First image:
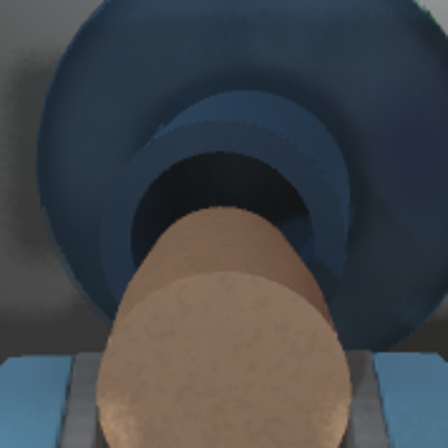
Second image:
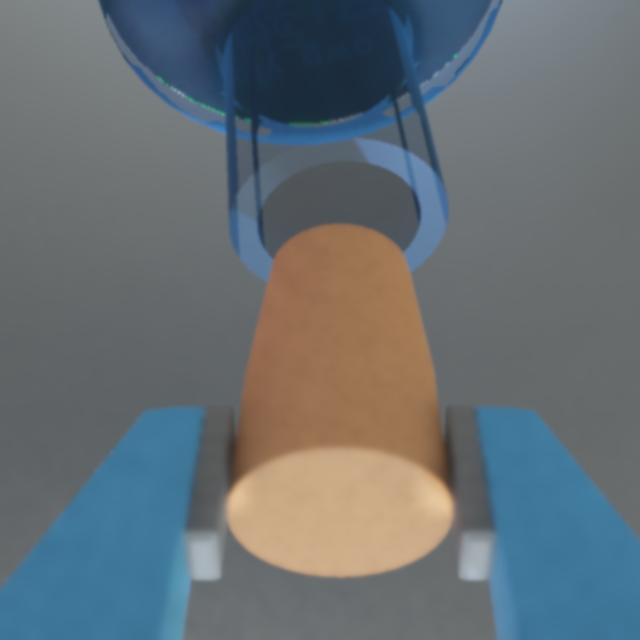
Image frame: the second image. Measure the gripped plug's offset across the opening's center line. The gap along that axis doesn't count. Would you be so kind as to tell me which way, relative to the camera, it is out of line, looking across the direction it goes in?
Toward the camera

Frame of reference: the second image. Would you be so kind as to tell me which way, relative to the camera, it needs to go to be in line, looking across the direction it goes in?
Away from the camera

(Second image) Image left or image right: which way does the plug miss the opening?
Image left

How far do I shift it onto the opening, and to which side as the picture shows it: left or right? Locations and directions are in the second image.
0.7 mm to the right

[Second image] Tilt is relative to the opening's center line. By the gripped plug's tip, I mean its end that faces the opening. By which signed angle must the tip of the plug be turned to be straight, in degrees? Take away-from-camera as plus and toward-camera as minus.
-4°

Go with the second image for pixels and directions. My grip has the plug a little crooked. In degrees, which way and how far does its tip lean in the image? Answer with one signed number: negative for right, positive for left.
-5°

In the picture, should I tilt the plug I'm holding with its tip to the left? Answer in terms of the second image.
Yes

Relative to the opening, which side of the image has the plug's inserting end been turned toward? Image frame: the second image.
Right
